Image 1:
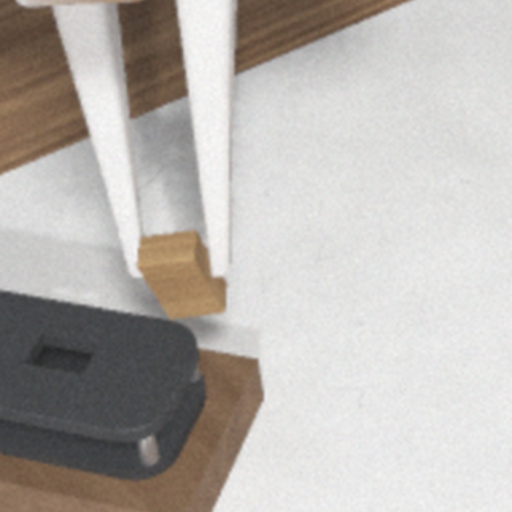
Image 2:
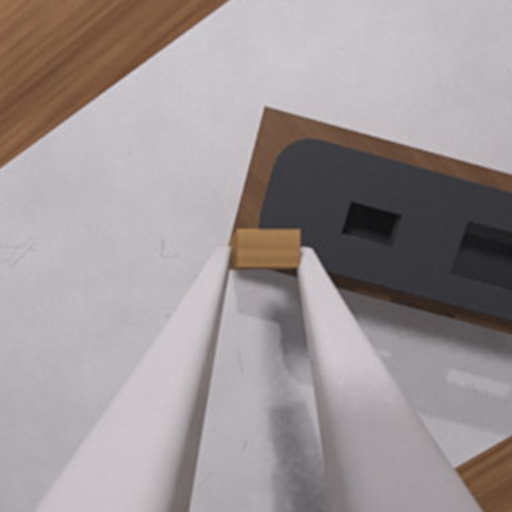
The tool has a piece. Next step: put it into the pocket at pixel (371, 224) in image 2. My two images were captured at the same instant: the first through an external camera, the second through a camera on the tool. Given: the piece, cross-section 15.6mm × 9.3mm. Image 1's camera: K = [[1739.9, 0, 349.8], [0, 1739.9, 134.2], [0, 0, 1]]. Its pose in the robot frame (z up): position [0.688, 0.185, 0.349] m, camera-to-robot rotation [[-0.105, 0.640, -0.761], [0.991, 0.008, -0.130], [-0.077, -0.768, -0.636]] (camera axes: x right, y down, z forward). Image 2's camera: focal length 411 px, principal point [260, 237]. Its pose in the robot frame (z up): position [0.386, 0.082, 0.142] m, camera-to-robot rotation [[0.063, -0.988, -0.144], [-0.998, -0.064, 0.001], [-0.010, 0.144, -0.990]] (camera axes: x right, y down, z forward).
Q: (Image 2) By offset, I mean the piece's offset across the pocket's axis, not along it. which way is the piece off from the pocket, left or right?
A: left

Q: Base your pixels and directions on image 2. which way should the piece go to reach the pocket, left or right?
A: right

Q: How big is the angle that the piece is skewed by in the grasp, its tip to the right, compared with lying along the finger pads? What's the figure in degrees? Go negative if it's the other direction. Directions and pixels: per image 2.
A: -9

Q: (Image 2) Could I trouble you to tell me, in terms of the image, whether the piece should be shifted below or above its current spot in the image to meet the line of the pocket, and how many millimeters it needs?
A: Above, 8.2 mm

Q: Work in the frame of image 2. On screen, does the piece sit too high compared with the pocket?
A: No

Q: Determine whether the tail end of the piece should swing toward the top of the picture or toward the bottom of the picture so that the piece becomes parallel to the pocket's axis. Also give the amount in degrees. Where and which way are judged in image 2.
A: 14° down

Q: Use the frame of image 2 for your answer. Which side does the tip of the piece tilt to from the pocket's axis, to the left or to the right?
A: left

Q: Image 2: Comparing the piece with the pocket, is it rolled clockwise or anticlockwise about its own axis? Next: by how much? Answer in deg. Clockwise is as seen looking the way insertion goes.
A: 14° anticlockwise

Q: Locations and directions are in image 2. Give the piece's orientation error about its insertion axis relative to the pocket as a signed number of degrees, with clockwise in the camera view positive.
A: -14°
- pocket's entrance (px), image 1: [61, 354]
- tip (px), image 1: [199, 301]
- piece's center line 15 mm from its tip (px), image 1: [181, 273]
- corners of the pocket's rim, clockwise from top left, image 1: [41, 333], [99, 344], [82, 374], [23, 363]
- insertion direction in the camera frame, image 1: [0.08, 0.77, 0.64]
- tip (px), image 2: [254, 254]
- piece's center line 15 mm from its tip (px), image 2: [261, 251]
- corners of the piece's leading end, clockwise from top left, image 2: [228, 239], [279, 240], [279, 269], [228, 269]
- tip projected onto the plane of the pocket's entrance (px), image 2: [255, 248]
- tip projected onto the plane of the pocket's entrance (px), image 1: [204, 329]

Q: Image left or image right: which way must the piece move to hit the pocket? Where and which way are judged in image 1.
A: Image left

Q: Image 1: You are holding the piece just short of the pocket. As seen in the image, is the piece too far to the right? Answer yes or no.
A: Yes

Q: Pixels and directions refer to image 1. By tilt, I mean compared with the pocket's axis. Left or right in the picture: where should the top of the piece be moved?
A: Right

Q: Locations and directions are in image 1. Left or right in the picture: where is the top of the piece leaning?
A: Left
